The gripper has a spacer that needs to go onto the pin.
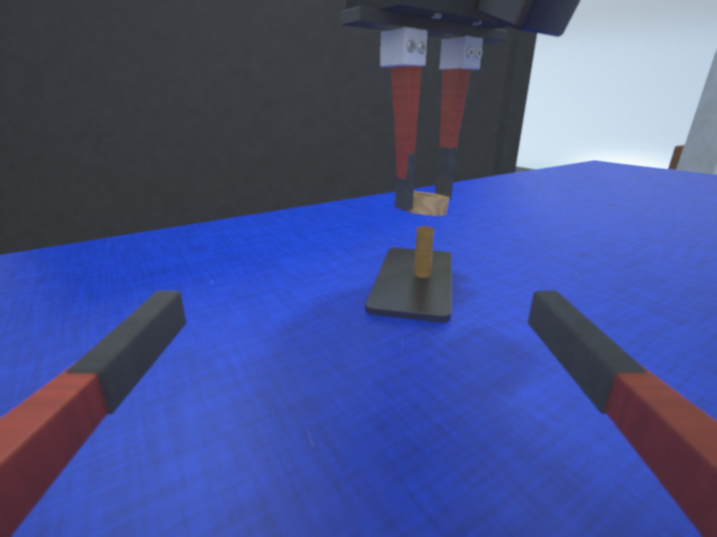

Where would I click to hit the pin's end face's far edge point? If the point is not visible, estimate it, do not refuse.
x=425, y=226

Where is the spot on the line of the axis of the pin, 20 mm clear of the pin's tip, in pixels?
x=427, y=200

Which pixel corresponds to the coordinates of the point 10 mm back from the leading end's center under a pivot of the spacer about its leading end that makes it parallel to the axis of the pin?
x=423, y=196

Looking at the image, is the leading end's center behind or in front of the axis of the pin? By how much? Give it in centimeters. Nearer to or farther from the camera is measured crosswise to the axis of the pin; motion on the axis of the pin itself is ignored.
Hard to tell from this view: somewhere between 1.1 cm in front and 0.1 cm in front. I'd look again from closer, or from another side.

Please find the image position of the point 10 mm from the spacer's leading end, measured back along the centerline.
x=425, y=196

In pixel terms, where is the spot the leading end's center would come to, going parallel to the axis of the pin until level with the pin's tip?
x=421, y=229

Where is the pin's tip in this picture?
x=425, y=228

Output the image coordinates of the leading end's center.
x=423, y=211

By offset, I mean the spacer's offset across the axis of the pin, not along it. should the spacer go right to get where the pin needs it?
yes

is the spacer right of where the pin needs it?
no

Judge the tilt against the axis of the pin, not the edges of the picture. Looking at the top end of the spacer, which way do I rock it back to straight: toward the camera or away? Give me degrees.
Toward the camera, 7°

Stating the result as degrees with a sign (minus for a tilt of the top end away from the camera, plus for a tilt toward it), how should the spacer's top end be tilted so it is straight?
+7°

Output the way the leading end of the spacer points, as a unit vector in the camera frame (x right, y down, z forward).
[-0.11, 0.94, 0.32]
